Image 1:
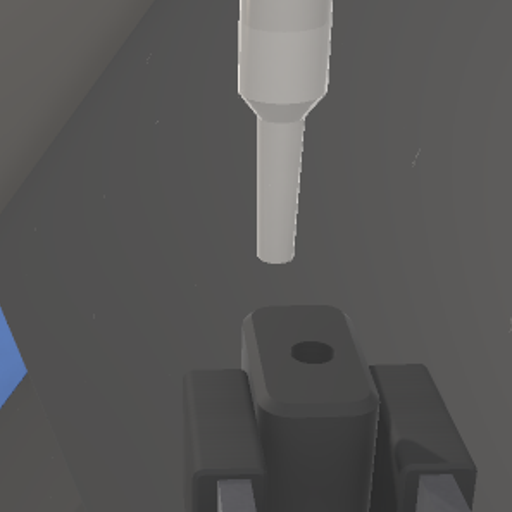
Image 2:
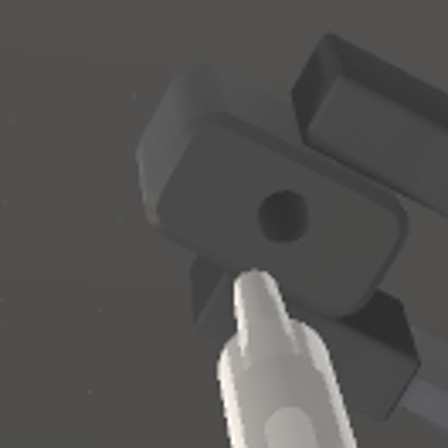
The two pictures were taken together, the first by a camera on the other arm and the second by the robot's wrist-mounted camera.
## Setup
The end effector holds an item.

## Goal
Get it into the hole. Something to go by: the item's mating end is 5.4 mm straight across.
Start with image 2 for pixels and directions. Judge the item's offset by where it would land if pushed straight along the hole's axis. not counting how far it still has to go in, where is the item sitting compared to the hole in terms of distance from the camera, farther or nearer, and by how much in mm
farther, 2.1 mm
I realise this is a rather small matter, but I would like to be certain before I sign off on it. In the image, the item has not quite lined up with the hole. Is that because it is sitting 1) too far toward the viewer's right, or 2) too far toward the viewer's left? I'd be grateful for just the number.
2
